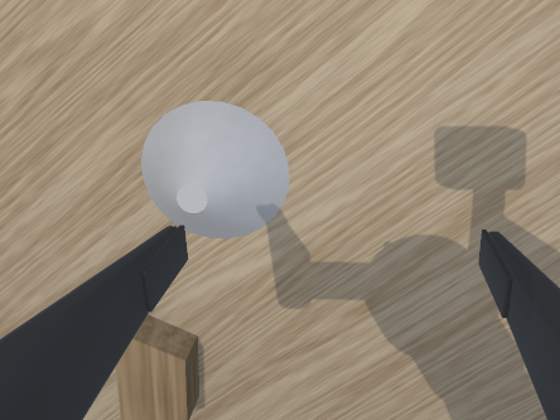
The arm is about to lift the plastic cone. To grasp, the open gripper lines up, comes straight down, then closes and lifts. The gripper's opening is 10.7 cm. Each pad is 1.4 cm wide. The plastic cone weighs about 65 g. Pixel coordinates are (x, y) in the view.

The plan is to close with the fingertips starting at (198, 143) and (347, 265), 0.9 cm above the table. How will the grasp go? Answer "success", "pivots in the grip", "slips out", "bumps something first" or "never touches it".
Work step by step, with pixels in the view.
Way in: a finger hits the plastic cone at (179, 160).
Answer: bumps something first
